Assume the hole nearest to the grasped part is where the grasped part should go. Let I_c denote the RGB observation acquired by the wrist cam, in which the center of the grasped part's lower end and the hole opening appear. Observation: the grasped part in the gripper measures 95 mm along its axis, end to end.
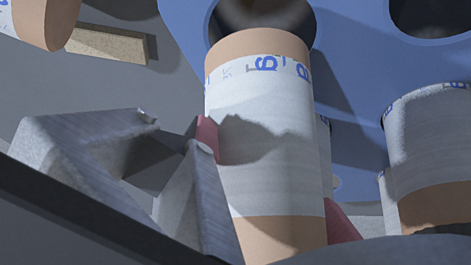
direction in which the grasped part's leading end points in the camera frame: [-0.02, -0.97, 0.23]
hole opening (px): (260, 38)
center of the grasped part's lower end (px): (255, 60)
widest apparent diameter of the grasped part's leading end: 94 px
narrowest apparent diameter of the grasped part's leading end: 57 px

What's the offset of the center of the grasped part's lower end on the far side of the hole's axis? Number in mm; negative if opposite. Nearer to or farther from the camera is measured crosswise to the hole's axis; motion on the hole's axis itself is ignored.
2.4

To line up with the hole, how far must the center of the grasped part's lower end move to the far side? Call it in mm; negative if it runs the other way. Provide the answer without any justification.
-2.4
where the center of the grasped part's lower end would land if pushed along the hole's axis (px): (257, 43)

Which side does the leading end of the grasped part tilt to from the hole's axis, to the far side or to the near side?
near side

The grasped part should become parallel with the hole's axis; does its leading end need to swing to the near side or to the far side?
far side

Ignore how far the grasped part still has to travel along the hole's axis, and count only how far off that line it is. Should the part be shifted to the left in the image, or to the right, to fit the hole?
It should be shifted to the right.

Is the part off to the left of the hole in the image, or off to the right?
It's off to the left.

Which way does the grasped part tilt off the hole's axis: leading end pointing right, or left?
left
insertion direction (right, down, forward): [0.11, -0.88, 0.46]
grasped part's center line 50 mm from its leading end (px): (261, 177)
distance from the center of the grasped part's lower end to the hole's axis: 2.7 mm
